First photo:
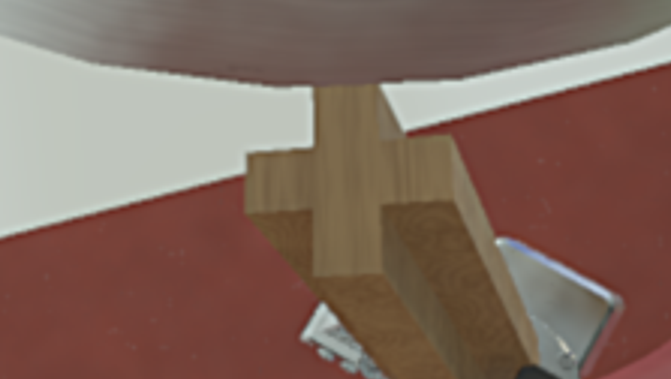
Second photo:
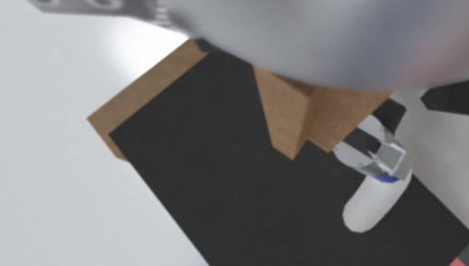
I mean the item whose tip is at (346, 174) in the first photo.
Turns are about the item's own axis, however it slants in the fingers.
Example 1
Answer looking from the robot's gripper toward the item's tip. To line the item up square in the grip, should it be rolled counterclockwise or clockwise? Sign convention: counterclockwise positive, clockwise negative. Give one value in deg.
31
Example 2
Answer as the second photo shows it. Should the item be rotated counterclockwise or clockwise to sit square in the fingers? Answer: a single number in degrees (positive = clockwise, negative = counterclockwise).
-31
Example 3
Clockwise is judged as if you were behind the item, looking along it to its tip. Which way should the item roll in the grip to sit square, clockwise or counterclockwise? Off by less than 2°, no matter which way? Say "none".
counterclockwise
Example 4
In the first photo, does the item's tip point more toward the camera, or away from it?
toward
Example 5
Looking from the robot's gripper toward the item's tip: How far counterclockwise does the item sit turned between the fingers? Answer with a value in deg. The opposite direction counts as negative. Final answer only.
-31
